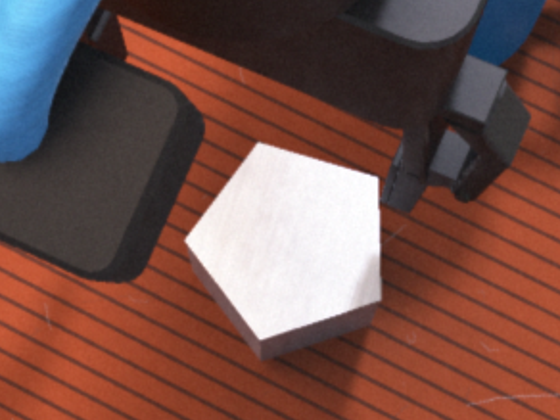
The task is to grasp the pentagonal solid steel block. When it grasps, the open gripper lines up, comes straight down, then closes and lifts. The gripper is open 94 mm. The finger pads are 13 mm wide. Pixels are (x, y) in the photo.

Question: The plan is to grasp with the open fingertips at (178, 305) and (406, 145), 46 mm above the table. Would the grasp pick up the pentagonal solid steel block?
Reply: No.
